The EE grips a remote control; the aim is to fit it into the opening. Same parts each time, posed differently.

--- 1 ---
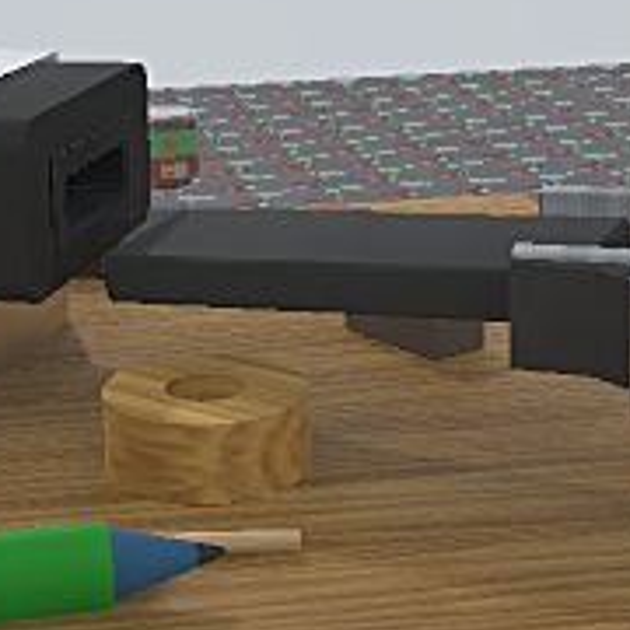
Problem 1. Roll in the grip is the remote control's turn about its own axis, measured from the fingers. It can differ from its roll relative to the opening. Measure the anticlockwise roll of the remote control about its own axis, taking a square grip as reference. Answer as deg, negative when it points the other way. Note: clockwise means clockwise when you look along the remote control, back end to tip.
1
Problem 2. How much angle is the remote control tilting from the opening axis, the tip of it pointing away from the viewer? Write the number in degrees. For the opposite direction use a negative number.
12
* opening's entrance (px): (98, 187)
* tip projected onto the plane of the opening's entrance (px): (92, 250)

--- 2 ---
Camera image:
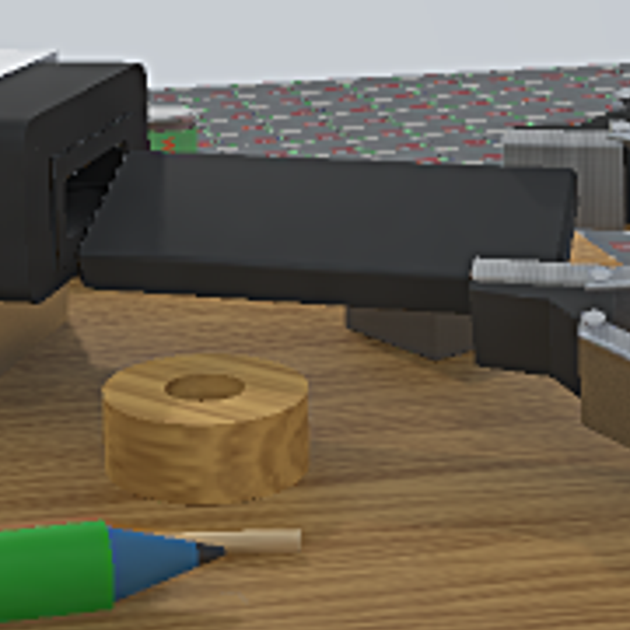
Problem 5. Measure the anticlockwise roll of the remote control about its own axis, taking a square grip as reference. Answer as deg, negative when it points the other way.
0
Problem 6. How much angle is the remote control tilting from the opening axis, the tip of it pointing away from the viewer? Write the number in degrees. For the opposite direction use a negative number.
1
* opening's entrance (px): (98, 187)
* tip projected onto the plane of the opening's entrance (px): (100, 217)

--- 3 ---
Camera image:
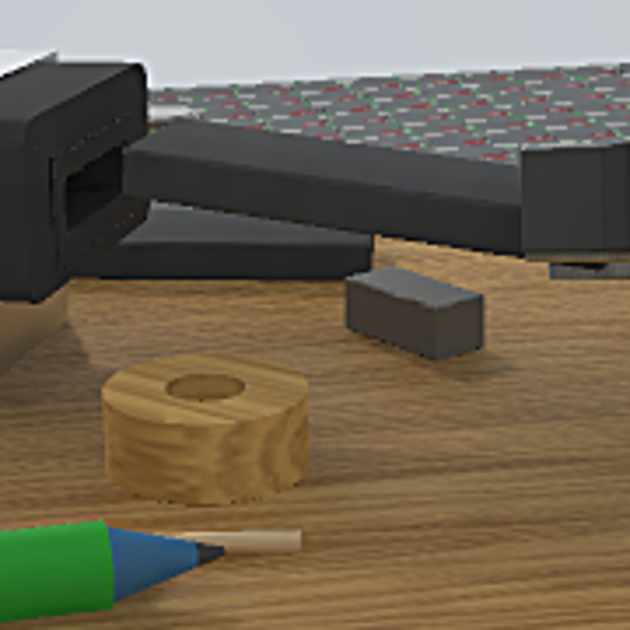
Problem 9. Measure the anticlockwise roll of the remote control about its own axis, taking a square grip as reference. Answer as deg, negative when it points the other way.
19
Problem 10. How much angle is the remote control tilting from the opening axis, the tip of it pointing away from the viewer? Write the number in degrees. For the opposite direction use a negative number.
-1
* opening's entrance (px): (98, 187)
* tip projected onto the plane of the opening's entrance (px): (102, 153)

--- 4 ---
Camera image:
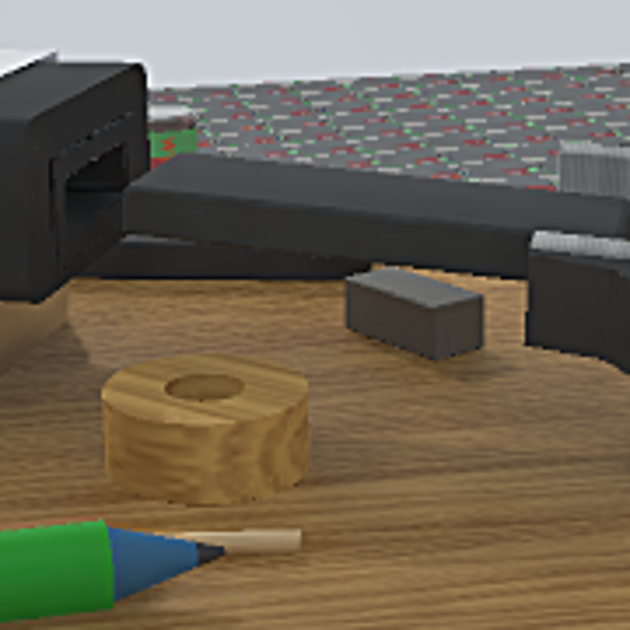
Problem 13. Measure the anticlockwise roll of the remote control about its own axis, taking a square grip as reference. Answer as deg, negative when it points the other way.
-12
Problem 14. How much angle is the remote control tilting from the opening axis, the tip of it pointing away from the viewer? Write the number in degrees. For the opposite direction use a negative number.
0
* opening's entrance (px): (98, 187)
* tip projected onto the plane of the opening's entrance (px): (98, 188)

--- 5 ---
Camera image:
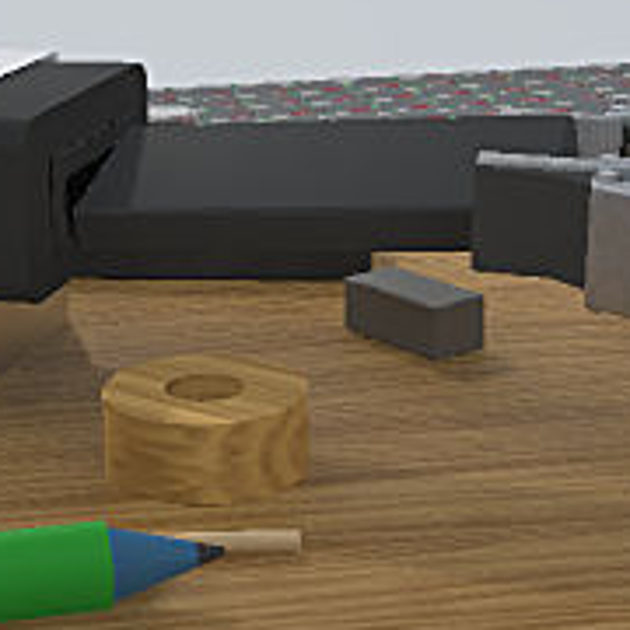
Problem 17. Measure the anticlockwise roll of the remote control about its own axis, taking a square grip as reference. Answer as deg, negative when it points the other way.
18
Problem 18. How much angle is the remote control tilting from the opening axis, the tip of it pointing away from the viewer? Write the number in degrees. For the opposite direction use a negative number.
4
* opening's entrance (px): (98, 187)
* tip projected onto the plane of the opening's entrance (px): (99, 186)

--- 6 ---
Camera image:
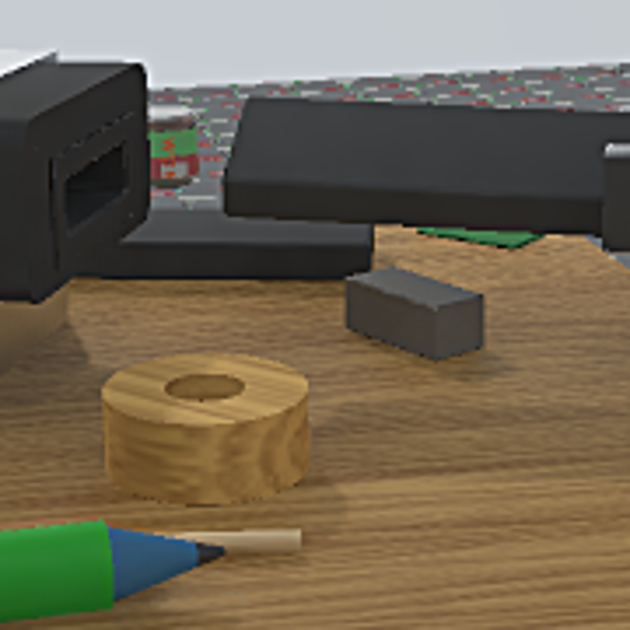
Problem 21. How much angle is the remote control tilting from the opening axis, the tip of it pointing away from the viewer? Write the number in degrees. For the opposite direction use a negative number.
-7
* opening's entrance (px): (98, 187)
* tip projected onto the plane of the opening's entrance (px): (139, 150)

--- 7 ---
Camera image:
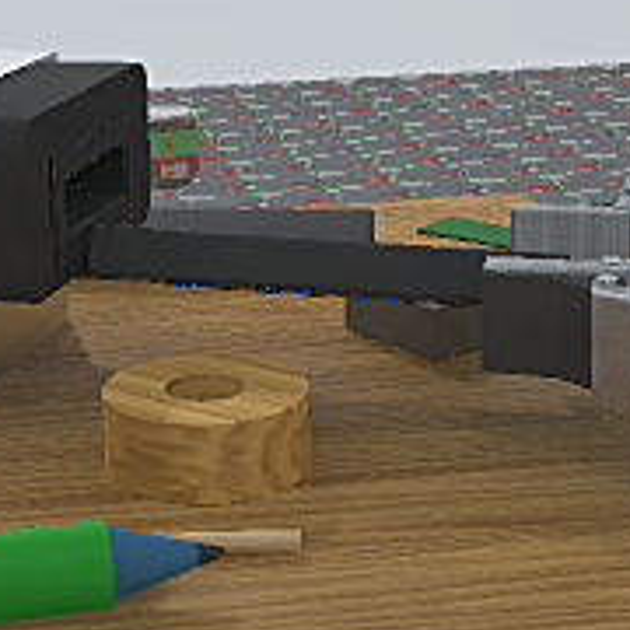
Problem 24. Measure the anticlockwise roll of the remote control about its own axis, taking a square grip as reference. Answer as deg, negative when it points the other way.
-19
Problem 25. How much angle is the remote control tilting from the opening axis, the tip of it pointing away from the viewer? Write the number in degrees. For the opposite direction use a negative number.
-1
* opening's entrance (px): (98, 187)
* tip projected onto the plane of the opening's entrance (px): (102, 253)

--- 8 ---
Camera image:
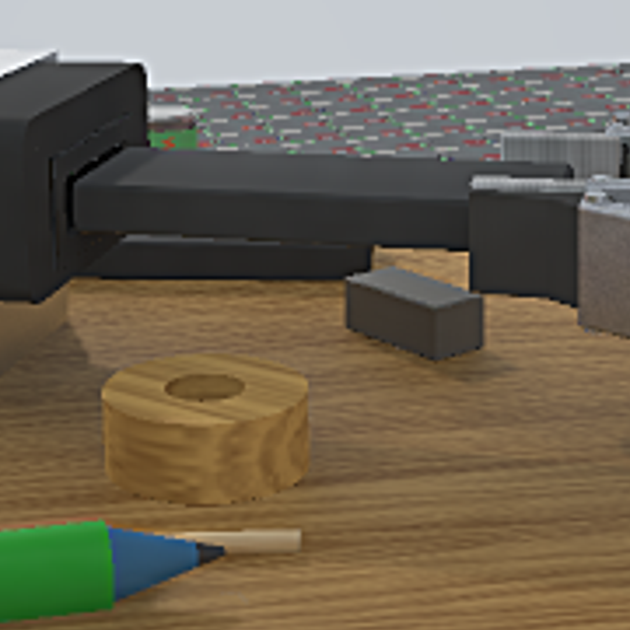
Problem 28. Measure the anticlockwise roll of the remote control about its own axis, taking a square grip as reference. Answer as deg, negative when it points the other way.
0
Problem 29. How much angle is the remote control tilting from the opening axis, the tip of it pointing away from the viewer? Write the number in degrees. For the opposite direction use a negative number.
0
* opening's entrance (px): (98, 187)
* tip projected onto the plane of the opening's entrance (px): (98, 187)
